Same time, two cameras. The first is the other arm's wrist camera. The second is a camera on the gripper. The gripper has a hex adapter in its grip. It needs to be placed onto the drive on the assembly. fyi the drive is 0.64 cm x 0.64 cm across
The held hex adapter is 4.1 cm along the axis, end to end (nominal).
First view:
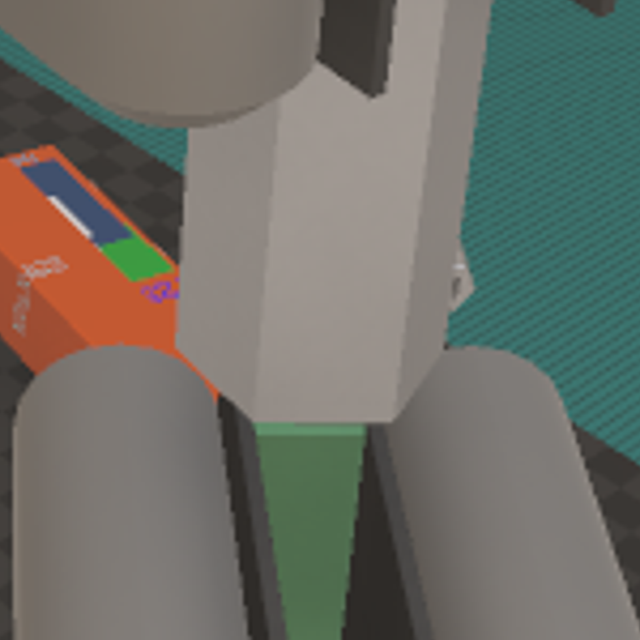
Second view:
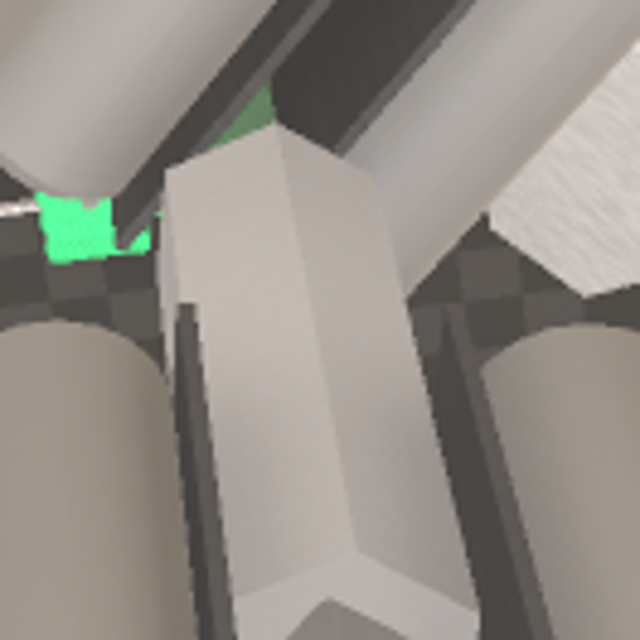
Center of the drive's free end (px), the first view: (304, 400)
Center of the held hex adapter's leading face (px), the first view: (309, 352)
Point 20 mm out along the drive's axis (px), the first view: (333, 105)
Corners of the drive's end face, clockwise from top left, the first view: (244, 365), (352, 366), (366, 436), (253, 435)
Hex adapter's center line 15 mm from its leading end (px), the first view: (331, 123)
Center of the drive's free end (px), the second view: (222, 202)
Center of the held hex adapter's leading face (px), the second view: (264, 221)
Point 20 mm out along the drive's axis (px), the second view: (250, 386)
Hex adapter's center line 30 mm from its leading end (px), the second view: (317, 529)
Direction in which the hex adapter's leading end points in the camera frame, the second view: [0.02, -0.48, 0.88]
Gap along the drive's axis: 5.8 mm
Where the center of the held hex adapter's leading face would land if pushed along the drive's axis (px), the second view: (255, 172)
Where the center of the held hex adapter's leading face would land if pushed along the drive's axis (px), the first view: (301, 433)
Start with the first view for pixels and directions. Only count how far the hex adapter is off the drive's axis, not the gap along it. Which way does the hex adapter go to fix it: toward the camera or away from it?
Away from the camera, 3.0 mm.
